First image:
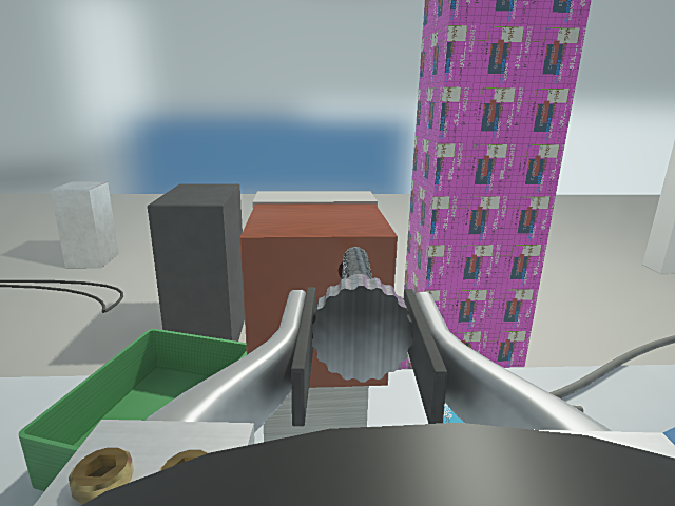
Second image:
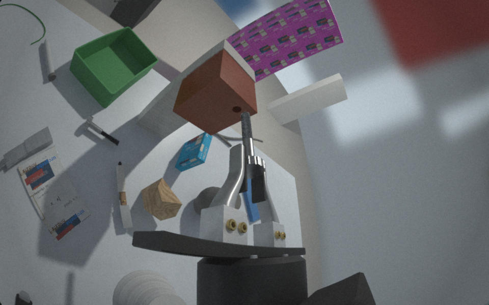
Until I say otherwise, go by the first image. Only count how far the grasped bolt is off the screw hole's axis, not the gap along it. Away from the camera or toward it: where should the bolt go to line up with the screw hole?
Away from it
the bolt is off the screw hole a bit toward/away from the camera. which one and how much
toward, 8.2 mm
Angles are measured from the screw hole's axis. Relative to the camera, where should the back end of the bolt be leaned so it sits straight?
Away from the camera
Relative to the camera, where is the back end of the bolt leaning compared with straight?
Toward the camera
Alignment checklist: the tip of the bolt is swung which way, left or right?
right
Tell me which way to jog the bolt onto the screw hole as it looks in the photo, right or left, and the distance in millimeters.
Left, 2.7 millimeters
